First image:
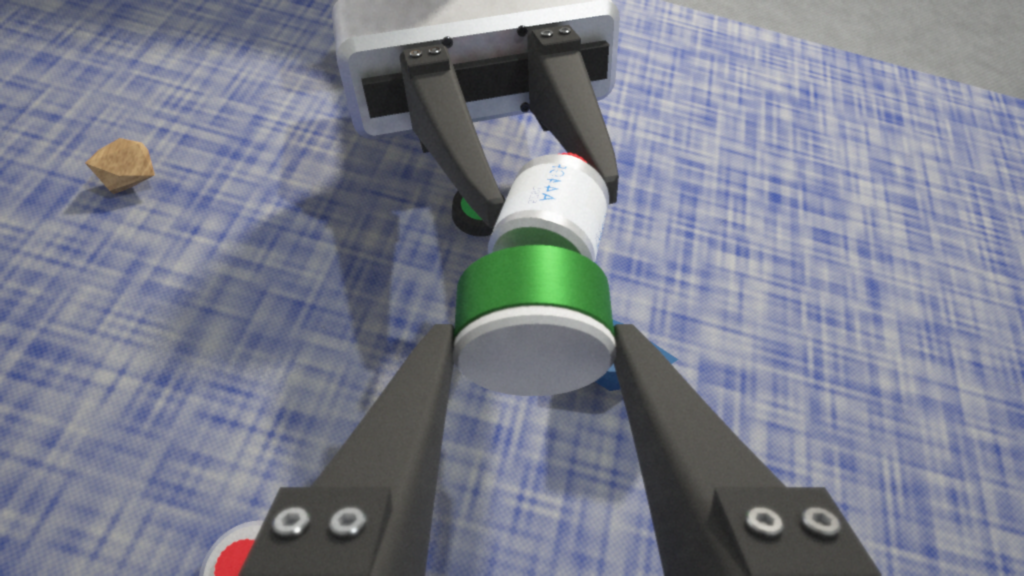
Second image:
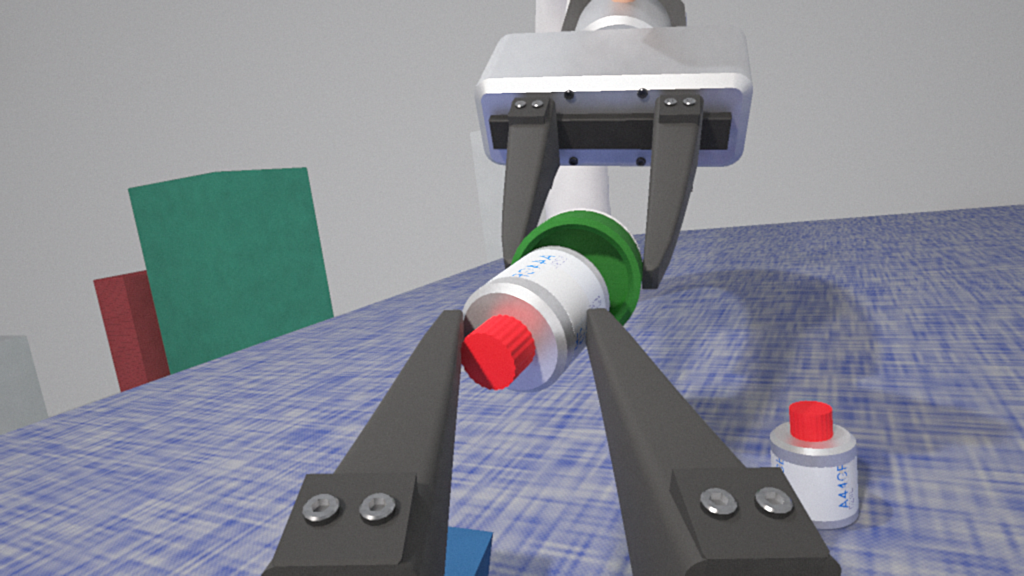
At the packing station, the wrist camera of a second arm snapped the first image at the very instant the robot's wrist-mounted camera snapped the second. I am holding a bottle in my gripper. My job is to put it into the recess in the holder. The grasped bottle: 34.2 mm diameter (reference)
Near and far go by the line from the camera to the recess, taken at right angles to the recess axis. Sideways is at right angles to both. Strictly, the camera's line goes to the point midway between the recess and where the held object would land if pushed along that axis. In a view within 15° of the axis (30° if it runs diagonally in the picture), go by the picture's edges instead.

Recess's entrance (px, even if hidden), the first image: (532, 293)
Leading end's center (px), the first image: (538, 263)
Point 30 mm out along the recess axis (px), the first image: (530, 218)
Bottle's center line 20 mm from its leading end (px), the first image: (551, 223)
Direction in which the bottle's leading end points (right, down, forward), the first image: [-0.25, 0.71, -0.66]
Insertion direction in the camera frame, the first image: [0.00, 0.82, -0.57]
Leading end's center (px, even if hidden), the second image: (562, 293)
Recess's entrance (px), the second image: (573, 282)
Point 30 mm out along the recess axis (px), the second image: (559, 307)
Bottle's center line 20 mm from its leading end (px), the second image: (535, 317)
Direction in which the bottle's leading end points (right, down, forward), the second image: [0.47, -0.36, 0.81]
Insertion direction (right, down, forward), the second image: [0.24, -0.25, 0.94]
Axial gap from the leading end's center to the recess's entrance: 12 mm
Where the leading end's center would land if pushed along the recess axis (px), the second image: (567, 285)
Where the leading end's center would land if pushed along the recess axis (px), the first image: (539, 294)

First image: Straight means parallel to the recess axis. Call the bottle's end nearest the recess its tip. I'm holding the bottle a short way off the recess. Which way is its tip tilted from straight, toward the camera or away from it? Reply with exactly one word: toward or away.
toward

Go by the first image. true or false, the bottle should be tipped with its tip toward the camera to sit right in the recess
false

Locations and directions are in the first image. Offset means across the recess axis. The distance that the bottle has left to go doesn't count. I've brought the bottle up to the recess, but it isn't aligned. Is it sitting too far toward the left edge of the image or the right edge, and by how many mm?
The right edge, 2 mm

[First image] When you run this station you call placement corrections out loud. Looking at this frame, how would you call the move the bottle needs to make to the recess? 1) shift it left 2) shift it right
1

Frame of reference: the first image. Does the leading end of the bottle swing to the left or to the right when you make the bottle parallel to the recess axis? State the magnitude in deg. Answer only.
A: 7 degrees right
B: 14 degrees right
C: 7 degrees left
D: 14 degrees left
B

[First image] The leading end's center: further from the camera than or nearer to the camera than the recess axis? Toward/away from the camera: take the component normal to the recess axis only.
Further

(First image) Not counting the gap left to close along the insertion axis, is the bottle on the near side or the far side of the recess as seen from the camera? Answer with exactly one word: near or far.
far

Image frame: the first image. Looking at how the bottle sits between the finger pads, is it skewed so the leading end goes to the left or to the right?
Left

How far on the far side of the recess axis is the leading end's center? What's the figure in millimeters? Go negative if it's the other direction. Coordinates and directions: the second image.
+2

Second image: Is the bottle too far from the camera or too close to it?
Too far from the camera, by 2 mm.
